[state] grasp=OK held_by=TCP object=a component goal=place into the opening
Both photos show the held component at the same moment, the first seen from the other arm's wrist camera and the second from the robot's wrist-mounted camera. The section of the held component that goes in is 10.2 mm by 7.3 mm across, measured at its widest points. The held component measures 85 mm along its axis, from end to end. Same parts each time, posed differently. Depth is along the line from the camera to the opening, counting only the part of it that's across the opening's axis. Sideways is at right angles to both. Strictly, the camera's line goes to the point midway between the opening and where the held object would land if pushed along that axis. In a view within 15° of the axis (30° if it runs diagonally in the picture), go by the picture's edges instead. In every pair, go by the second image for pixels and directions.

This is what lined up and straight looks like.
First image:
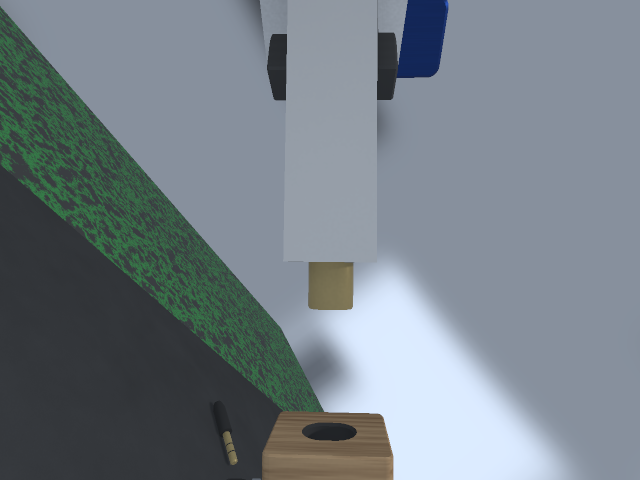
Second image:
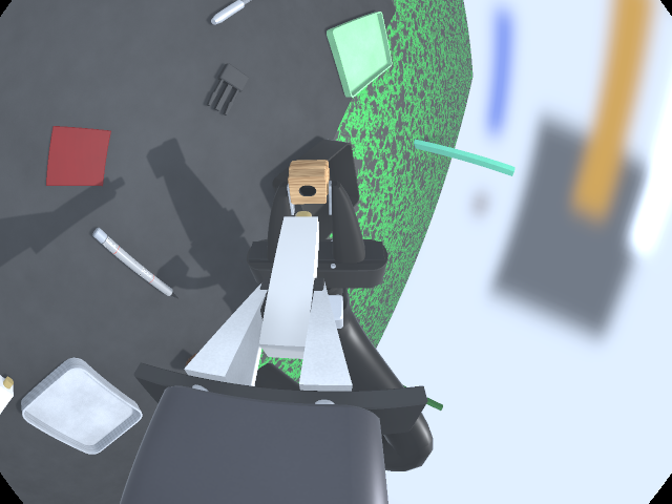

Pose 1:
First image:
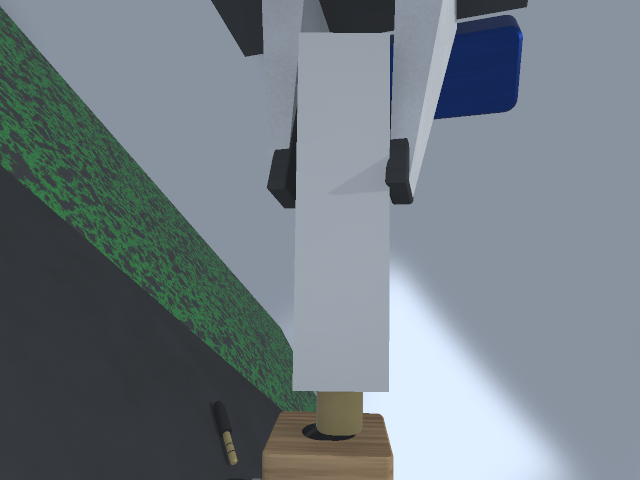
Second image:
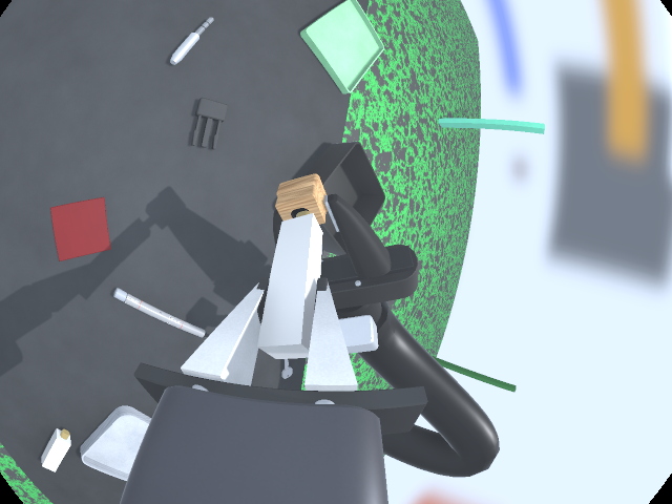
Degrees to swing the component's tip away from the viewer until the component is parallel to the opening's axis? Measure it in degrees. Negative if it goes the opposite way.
0
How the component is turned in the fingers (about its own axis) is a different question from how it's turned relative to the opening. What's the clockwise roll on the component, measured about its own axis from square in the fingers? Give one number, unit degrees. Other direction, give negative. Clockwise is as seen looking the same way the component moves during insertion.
-18
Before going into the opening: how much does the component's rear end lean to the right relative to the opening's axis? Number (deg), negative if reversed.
0
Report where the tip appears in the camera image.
[304, 215]
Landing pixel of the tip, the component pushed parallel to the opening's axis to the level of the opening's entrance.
[304, 214]
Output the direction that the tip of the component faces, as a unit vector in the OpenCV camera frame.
[0.00, -0.72, 0.69]

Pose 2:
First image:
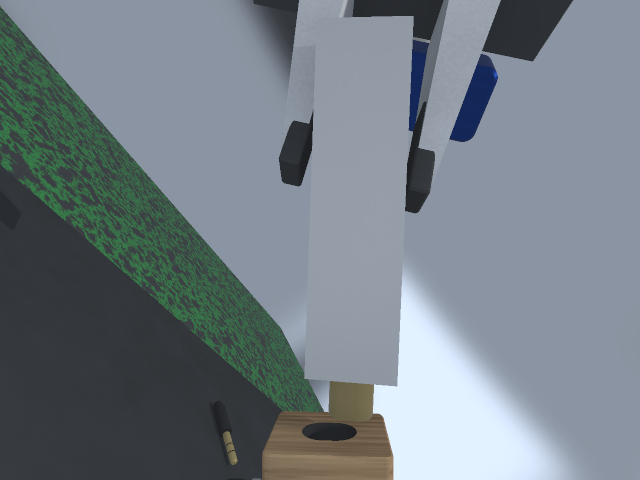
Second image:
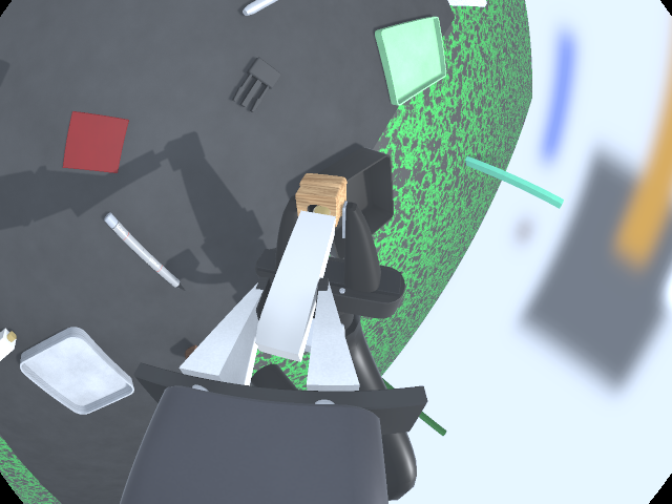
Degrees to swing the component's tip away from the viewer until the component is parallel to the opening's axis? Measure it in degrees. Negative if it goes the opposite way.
5
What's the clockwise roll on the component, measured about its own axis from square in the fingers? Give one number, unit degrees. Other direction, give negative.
3
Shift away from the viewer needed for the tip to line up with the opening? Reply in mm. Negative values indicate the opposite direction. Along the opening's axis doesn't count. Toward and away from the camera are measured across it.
4.6
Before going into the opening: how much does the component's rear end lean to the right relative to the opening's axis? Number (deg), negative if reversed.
4
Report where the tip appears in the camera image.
[322, 210]
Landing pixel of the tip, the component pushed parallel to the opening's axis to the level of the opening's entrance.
[323, 207]
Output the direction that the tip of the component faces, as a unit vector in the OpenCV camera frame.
[0.19, -0.77, 0.61]

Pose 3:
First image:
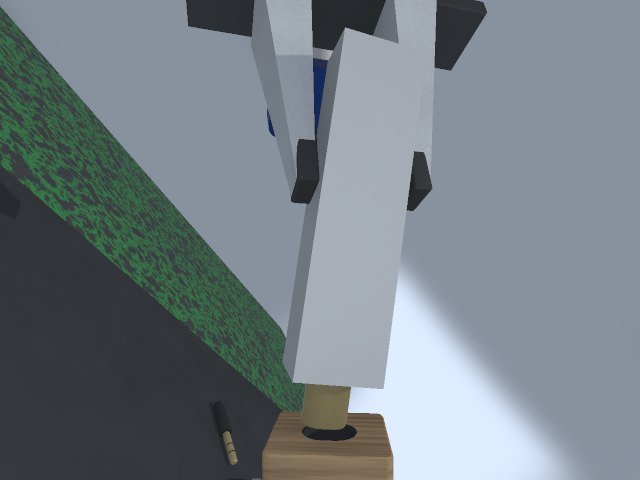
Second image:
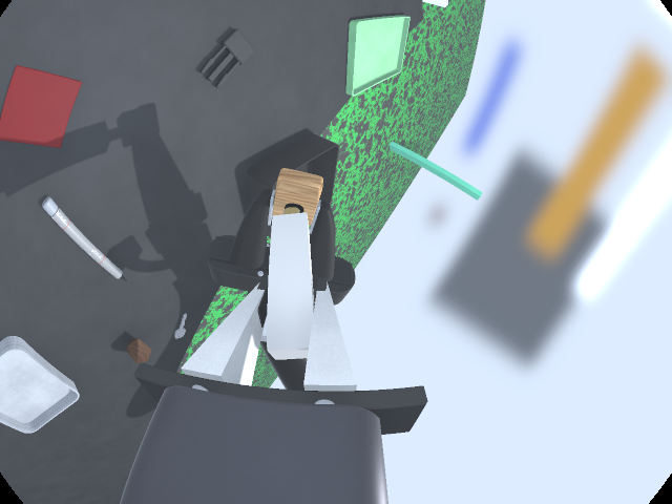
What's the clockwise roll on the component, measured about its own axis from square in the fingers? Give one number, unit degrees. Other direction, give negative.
0
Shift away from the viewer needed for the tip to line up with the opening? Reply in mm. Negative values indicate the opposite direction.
-0.5
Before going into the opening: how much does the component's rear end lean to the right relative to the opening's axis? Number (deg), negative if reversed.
8
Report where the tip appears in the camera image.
[291, 211]
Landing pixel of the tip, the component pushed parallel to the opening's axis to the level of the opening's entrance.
[292, 209]
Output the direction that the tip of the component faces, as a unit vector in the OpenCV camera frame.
[-0.12, -0.76, 0.64]

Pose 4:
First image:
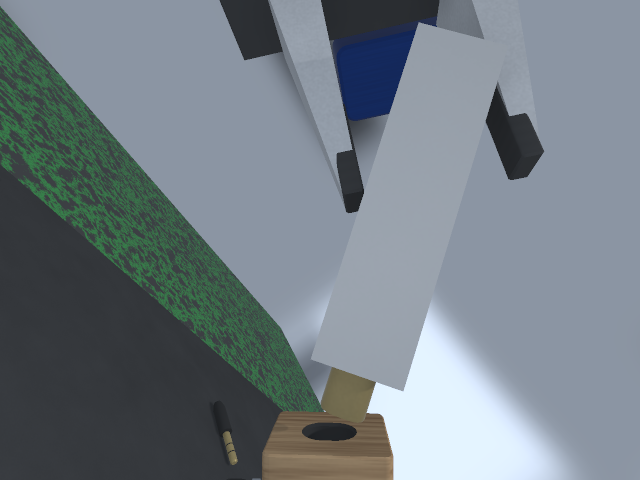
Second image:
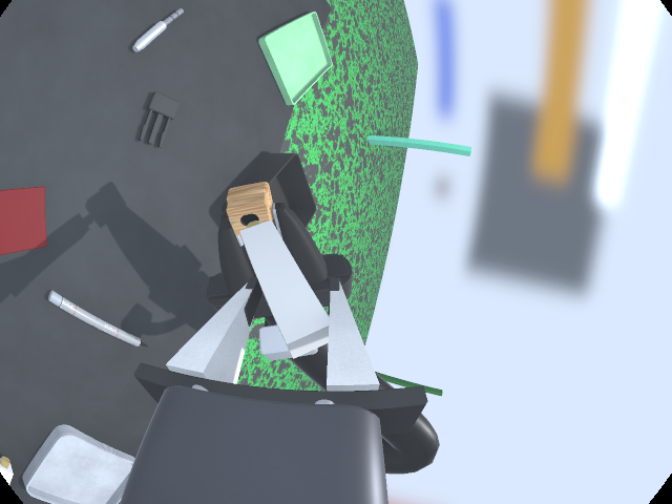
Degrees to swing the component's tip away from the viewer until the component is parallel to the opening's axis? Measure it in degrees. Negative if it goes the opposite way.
-7
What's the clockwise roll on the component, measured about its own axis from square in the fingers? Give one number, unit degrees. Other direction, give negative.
-1
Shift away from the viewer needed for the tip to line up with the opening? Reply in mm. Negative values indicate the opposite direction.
-0.6
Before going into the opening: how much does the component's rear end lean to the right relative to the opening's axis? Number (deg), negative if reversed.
16
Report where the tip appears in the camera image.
[254, 225]
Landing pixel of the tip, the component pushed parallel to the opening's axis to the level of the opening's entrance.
[254, 221]
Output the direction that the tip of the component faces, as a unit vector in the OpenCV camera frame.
[-0.48, -0.60, 0.64]

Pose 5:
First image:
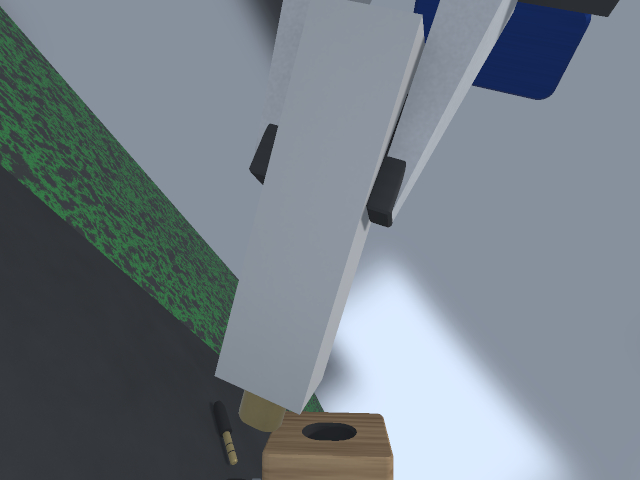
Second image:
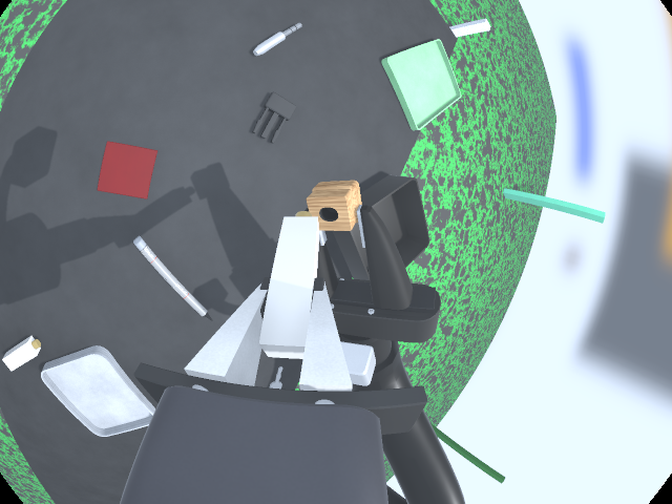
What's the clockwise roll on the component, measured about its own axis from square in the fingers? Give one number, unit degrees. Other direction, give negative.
0
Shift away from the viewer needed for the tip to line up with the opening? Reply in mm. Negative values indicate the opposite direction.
-10.9
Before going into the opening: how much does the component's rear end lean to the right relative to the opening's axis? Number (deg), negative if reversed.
21
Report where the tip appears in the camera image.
[303, 215]
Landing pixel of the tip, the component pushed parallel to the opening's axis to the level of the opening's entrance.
[305, 214]
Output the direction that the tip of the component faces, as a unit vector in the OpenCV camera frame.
[0.00, -0.72, 0.69]
